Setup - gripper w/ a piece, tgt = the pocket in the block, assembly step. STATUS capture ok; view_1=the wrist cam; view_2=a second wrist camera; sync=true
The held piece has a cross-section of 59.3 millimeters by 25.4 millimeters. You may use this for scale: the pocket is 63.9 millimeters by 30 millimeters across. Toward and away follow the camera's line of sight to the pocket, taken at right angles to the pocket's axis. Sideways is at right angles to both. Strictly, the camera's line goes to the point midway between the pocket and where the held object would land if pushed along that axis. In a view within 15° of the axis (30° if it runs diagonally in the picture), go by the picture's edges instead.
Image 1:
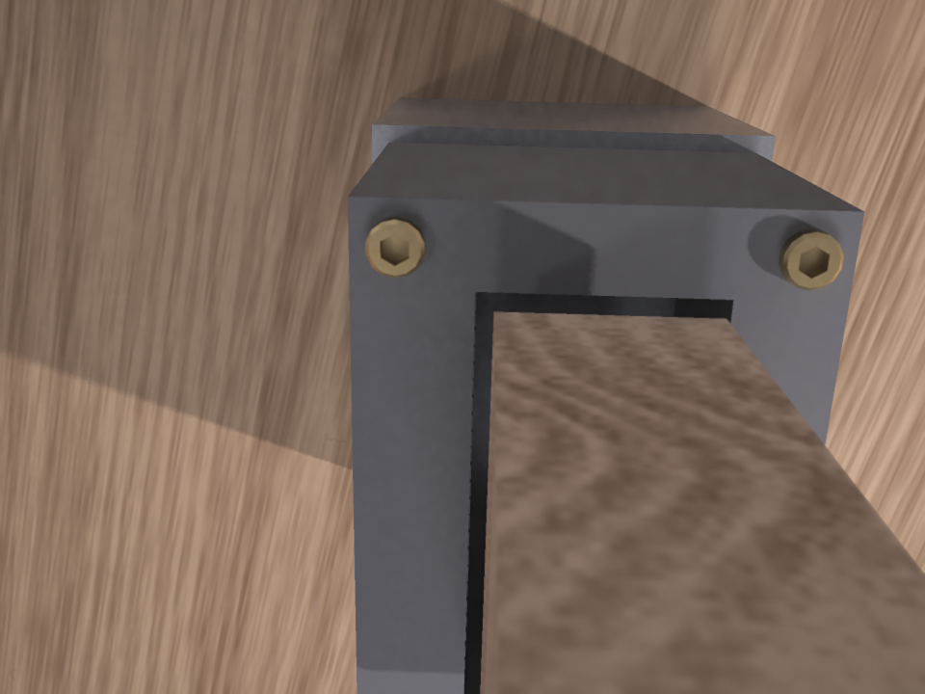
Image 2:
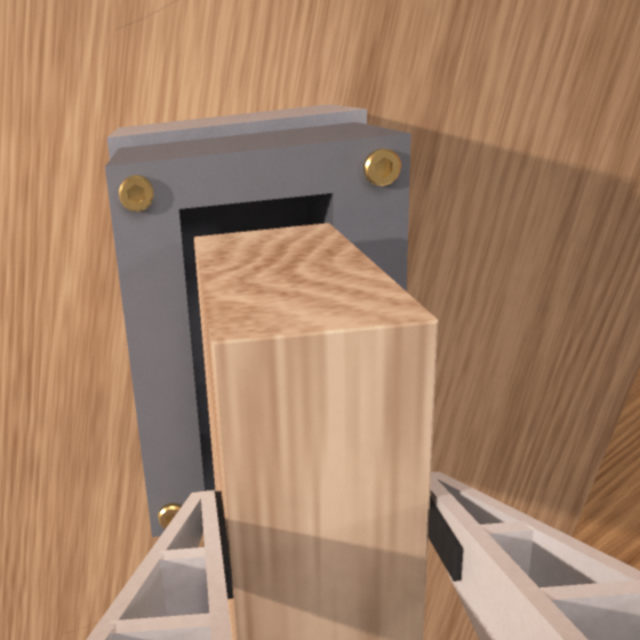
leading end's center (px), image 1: (591, 549)
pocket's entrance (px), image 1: (585, 535)
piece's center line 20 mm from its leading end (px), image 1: (611, 657)
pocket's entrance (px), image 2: (263, 355)
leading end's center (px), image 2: (268, 375)
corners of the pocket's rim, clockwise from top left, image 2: (178, 208), (333, 192), (336, 481), (204, 492)
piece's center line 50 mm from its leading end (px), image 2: (310, 501)
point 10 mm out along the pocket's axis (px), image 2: (269, 372)
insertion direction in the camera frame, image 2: [0.01, -0.40, 0.92]
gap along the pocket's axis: 6.6 mm
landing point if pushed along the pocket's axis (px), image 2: (264, 364)
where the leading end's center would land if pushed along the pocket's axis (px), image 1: (585, 521)

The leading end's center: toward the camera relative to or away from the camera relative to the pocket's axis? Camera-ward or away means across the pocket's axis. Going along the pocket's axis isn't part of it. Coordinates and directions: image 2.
away
